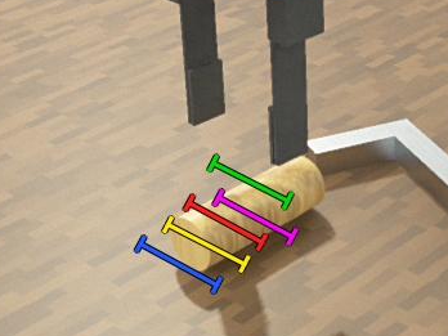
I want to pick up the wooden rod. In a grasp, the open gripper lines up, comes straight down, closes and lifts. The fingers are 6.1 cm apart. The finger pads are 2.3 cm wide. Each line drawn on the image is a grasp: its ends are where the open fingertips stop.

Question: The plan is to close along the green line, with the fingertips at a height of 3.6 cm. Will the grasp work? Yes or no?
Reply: No
